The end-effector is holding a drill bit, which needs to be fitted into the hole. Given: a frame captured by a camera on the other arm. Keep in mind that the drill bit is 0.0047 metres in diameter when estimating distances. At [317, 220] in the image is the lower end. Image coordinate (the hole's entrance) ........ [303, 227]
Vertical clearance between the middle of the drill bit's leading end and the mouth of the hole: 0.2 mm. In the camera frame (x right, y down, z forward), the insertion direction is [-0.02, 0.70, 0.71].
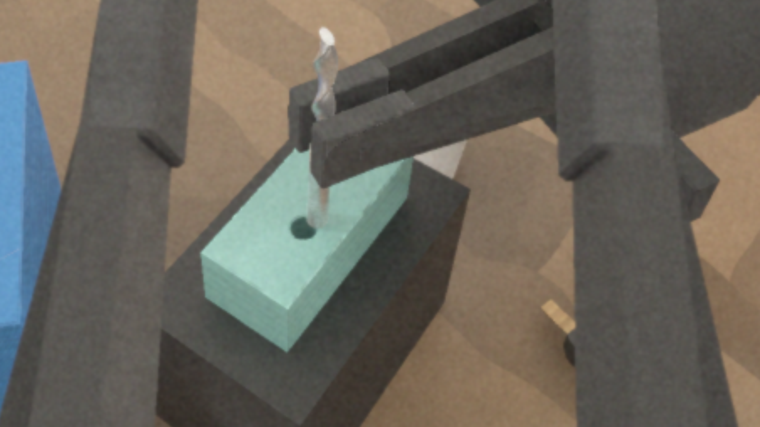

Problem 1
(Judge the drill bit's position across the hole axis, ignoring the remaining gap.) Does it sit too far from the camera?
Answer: Yes.
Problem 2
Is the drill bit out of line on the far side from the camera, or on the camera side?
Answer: On the far side from the camera, 1.8 mm.
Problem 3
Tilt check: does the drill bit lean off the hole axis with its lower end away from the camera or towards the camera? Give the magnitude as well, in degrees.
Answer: 0°
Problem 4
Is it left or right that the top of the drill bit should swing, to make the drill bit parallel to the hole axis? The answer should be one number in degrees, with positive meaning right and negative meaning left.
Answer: 0
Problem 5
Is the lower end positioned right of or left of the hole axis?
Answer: Right
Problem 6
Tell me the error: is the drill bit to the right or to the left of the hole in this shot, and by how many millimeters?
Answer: To the right, 2.9 millimeters
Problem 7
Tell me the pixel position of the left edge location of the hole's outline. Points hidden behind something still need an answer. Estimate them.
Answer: [290, 226]
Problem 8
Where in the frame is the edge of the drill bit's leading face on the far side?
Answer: [317, 213]
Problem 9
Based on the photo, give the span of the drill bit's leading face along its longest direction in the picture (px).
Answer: 17 px
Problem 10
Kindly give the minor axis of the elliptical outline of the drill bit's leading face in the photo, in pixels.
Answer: 14 px
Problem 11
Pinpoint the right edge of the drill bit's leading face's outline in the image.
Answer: [326, 220]
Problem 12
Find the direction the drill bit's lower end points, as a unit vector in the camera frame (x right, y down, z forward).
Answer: [-0.03, 0.71, 0.71]
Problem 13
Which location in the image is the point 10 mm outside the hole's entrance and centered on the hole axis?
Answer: [304, 200]
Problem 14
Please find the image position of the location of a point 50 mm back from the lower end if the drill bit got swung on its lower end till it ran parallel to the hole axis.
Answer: [325, 61]
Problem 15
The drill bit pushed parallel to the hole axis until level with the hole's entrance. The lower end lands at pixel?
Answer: [317, 220]
